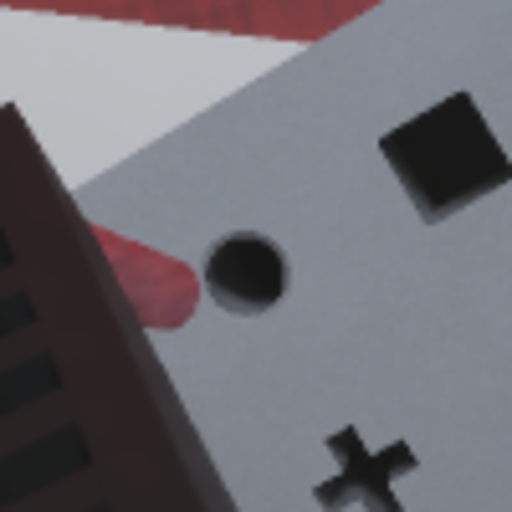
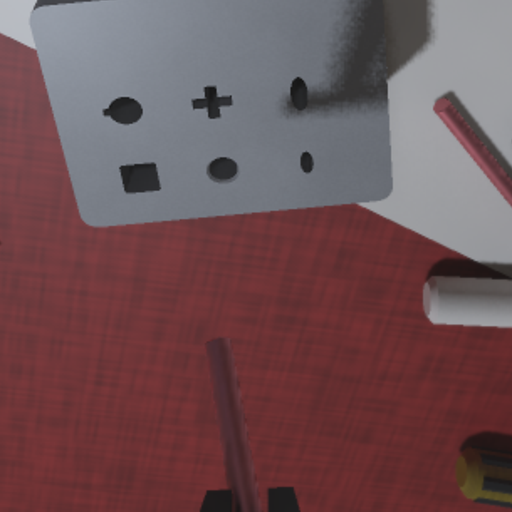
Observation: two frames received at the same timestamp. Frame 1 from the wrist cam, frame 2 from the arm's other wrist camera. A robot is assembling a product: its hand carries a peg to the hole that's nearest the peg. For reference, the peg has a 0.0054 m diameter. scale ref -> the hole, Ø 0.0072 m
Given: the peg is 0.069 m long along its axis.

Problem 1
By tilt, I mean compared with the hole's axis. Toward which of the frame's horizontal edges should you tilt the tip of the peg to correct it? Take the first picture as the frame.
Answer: Toward the top edge
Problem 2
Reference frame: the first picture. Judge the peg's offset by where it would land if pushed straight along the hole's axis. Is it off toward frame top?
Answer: Yes
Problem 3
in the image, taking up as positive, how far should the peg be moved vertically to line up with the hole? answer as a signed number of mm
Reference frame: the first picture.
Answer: -2 mm
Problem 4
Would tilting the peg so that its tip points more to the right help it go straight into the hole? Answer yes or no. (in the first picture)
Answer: no
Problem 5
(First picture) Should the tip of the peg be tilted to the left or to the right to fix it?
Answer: The tip should be tilted to the left.
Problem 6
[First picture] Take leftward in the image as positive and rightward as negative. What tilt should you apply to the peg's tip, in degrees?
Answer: 20.4°
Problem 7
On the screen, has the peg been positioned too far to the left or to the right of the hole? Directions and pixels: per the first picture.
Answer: It has been positioned too far to the left.
